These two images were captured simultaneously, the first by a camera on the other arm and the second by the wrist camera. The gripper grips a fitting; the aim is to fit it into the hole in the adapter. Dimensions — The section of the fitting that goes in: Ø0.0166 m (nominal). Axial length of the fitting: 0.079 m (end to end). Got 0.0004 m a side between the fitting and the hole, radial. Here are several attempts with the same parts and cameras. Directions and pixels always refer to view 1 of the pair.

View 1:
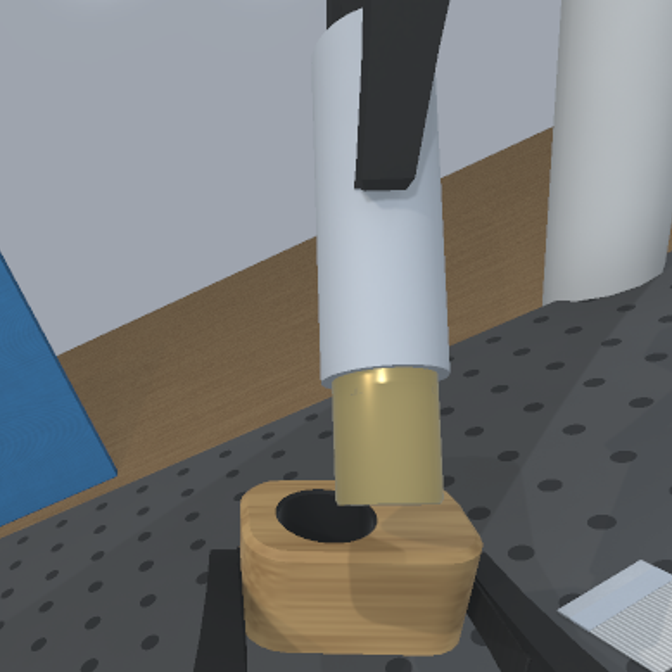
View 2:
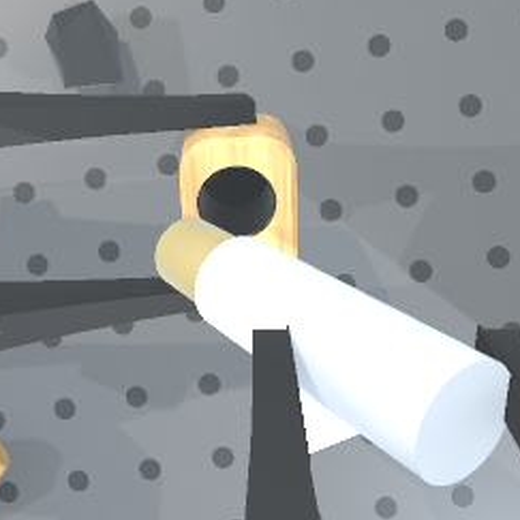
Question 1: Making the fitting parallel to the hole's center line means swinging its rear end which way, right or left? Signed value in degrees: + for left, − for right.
-8.6
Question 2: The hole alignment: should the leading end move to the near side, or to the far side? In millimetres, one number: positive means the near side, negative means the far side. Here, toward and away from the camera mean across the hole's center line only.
-10
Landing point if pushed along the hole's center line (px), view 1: [380, 553]

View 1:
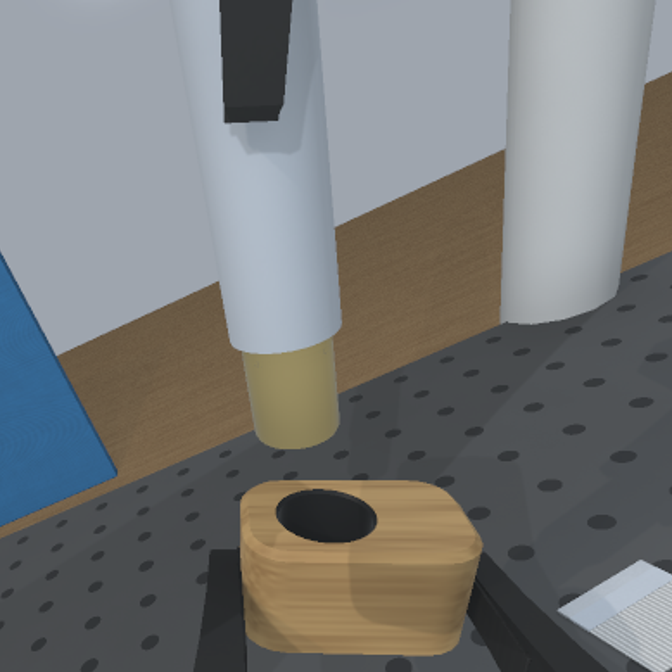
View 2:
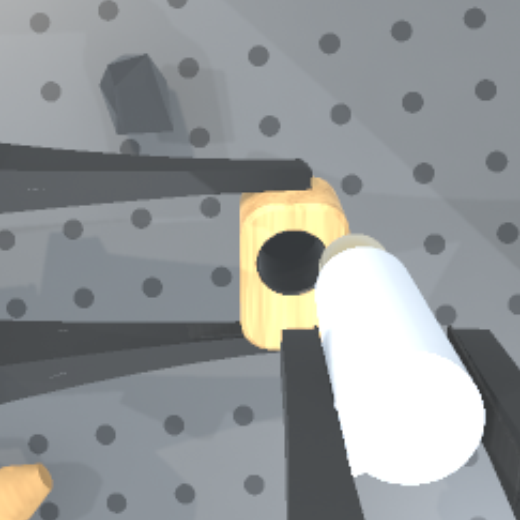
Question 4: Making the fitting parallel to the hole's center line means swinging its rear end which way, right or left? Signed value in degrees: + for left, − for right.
-9.2
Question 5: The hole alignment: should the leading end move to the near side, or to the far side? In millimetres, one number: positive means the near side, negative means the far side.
+12
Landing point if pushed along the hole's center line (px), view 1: [293, 479]
